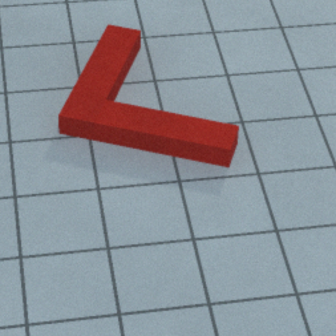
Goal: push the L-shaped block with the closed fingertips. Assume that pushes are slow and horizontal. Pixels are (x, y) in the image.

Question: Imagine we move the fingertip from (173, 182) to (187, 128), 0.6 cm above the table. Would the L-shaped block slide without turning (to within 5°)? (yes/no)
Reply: no
